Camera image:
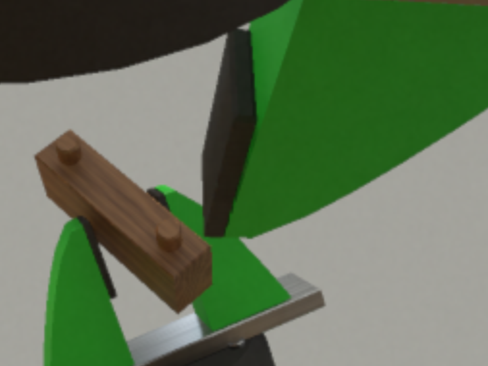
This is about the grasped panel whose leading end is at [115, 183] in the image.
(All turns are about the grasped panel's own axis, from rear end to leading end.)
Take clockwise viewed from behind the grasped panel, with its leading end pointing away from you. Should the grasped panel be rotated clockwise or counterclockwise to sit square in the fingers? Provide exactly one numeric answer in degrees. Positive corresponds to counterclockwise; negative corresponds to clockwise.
20
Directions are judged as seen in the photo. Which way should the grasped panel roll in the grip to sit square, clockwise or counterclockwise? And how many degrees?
clockwise, 20 deg
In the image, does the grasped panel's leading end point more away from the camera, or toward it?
toward
